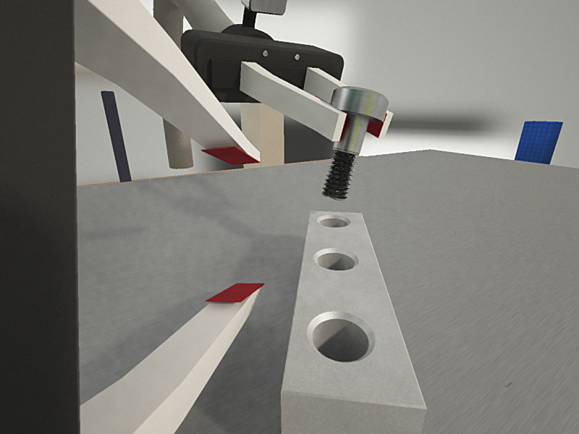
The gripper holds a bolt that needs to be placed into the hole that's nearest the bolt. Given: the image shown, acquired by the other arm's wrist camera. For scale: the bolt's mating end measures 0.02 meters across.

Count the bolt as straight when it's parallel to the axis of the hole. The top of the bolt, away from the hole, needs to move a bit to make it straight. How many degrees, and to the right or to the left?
12° to the left
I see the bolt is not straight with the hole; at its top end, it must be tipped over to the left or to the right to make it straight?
It must be tipped to the left.
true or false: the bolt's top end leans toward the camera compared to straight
false
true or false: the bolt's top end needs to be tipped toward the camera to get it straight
true
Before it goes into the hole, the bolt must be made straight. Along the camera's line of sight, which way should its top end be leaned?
Toward the camera
